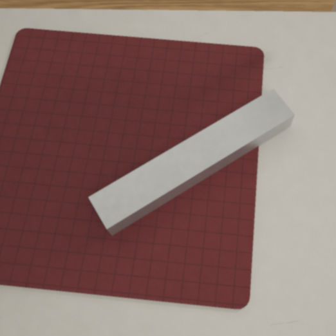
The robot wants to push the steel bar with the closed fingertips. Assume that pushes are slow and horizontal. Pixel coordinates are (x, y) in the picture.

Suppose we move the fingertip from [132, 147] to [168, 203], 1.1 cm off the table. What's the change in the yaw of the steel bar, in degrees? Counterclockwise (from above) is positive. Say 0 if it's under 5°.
25
